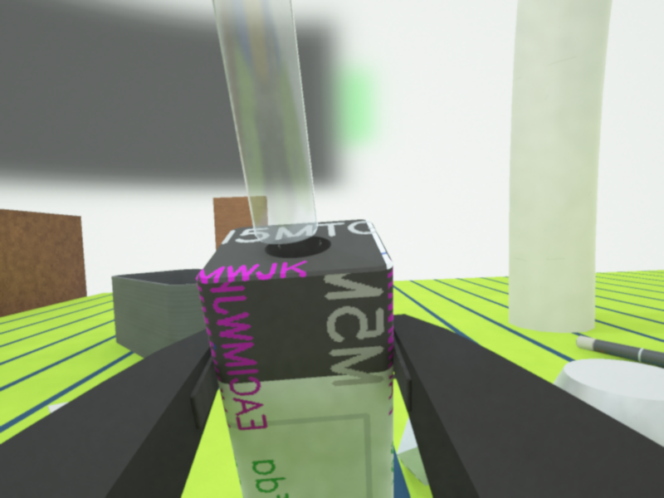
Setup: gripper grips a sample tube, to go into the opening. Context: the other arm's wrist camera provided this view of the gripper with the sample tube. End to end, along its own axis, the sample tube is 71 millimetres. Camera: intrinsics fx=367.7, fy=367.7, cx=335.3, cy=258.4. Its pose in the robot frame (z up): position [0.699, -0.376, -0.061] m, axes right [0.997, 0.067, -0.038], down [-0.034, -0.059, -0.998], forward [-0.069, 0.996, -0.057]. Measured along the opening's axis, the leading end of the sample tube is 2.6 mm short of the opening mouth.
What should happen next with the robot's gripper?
Tilt the sample tube's rear end 2° right, pivoting on its tip. Move the sample tube 1.7 mm right and 0.8 mm away from the camera. Then slide it straight in.
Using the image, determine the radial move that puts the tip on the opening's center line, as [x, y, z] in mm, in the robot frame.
[1.5, 1.1, 0.4]
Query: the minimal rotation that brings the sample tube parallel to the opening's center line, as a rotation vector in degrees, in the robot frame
[0, 2, 1]
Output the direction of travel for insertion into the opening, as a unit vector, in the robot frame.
[0.00, 0.31, -0.95]
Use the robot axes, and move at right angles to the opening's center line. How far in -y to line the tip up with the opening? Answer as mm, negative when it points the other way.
-1.1
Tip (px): [287, 234]
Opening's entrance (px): [298, 246]
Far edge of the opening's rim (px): [296, 236]
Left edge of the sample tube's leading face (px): [258, 238]
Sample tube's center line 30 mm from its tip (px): [258, 39]
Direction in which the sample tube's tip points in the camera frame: [0.09, 0.93, 0.36]
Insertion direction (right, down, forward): [0.06, 0.93, 0.36]
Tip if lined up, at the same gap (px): [296, 232]
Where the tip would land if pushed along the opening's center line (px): [288, 248]
